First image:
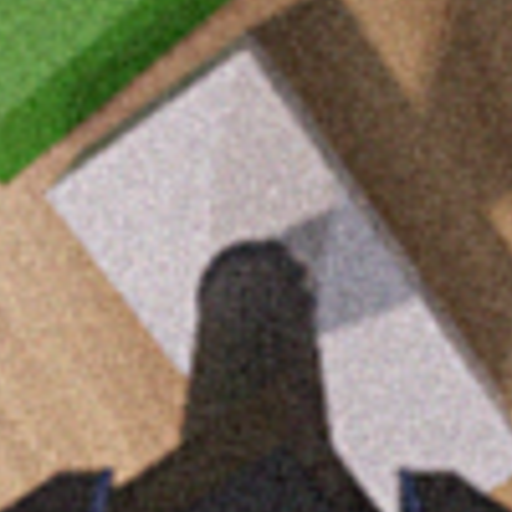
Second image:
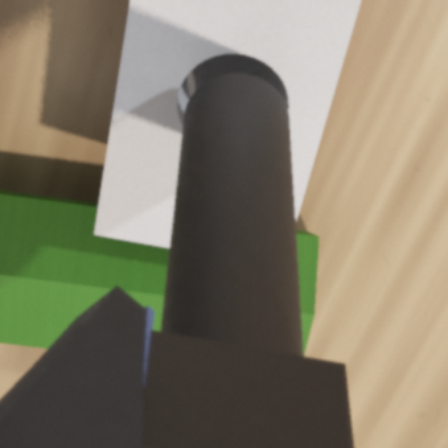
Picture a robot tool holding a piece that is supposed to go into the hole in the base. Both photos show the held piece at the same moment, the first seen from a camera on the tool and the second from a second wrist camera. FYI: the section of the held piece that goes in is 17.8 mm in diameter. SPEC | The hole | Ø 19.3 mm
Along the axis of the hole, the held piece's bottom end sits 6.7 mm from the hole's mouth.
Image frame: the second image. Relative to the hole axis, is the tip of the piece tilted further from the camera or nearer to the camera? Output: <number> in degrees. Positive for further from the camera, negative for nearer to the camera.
0
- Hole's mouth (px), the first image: [257, 299]
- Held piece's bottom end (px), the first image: [256, 316]
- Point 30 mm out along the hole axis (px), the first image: [256, 360]
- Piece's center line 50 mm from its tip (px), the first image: [256, 437]
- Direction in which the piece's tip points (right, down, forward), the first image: [0.00, -0.34, 0.94]
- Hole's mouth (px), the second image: [233, 106]
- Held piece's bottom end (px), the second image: [236, 122]
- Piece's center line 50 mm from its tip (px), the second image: [232, 302]
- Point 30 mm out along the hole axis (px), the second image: [231, 198]
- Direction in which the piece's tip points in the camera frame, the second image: [0.02, -0.62, 0.78]
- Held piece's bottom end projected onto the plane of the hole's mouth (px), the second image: [236, 104]
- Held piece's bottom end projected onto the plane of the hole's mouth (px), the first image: [256, 304]
